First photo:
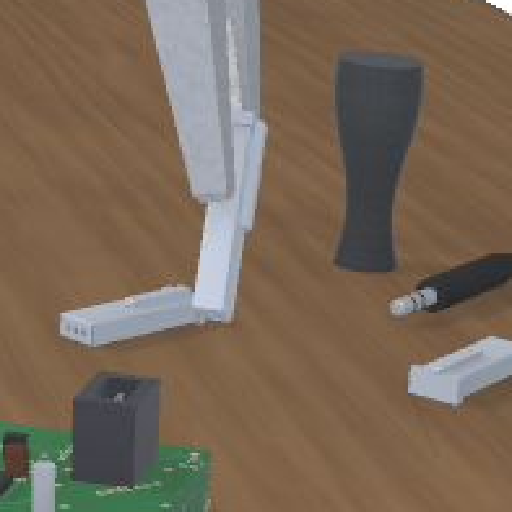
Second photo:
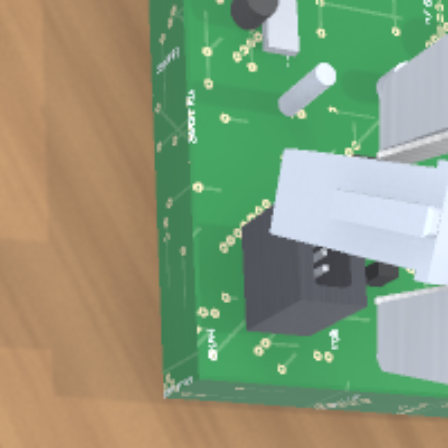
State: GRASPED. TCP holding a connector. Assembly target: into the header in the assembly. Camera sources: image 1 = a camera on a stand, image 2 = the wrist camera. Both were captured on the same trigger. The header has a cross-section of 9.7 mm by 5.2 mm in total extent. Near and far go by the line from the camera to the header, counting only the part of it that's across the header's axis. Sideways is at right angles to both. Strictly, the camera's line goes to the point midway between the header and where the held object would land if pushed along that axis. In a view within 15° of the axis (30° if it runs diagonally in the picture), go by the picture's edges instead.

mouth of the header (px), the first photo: [117, 388]
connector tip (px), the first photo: [211, 315]
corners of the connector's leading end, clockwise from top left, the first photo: [191, 307], [222, 311], [231, 323], [201, 319]
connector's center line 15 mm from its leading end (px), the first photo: [227, 215]
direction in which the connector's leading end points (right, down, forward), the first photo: [-0.13, 0.99, -0.09]
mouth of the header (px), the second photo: [331, 247]
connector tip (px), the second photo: [293, 193]
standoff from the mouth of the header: 1.33 cm
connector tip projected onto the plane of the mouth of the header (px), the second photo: [232, 236]
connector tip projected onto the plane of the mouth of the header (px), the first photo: [207, 400]
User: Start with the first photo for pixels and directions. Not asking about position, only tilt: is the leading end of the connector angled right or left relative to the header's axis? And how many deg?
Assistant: 6 degrees left
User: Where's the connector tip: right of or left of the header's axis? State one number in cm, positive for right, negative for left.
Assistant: +1.32
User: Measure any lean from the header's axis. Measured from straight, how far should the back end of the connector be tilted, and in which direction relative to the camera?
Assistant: 27°, toward the camera
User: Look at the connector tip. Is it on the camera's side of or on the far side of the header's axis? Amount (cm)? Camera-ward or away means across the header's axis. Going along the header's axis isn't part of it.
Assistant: 0.33 cm to the camera's side
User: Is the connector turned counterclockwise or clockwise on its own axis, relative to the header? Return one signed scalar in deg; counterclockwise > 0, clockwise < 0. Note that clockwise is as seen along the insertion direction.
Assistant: +2
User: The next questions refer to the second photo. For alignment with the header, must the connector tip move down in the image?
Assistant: yes
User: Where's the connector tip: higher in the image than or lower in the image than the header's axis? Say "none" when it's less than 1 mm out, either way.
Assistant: higher
